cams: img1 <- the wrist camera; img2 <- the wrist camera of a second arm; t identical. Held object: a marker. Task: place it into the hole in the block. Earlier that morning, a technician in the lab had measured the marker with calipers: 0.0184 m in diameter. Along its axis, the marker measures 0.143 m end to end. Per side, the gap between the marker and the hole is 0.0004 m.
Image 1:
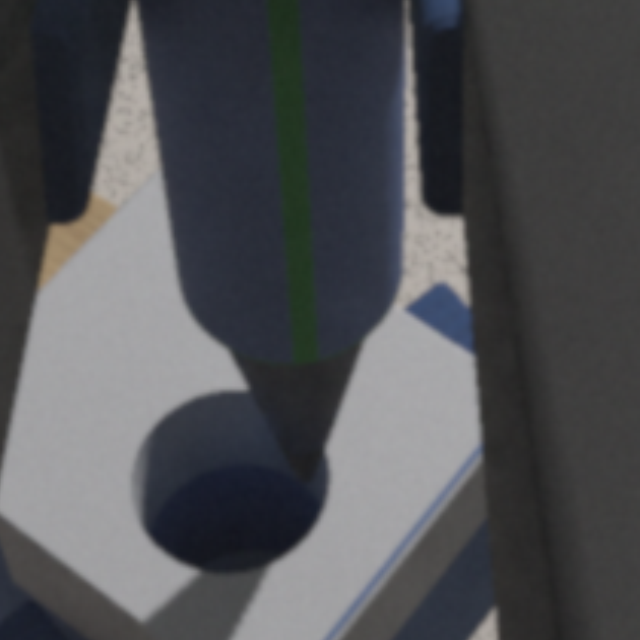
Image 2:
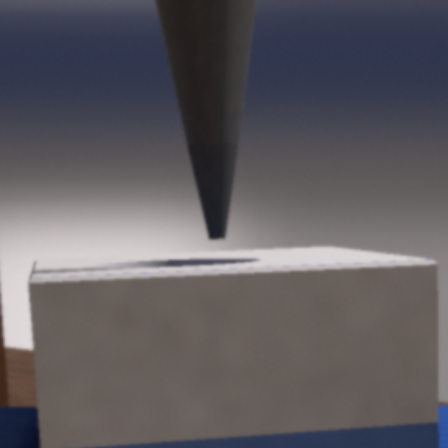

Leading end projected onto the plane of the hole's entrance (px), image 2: (218, 263)
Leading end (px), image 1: (305, 473)
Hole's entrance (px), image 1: (230, 479)
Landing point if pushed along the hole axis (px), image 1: (306, 485)
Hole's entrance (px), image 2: (176, 262)
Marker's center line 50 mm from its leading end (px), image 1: (286, 195)
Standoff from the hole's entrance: 2.6 mm
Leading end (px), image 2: (217, 239)
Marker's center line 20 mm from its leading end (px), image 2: (208, 46)

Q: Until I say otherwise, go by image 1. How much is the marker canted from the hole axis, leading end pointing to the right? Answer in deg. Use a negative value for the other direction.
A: 0
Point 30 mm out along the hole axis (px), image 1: (210, 329)
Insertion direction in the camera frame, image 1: [-0.01, 0.59, 0.80]

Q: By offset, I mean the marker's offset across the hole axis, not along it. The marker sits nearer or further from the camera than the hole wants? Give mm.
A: Nearer, 1.6 mm.

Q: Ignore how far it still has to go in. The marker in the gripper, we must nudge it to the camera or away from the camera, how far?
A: Away from the camera, 1.6 mm.
